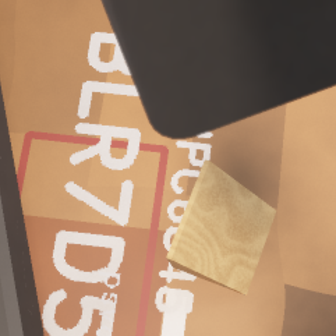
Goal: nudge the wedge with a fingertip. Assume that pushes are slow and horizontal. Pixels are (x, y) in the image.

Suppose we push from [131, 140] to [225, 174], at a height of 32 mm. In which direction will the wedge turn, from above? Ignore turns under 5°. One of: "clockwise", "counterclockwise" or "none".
clockwise
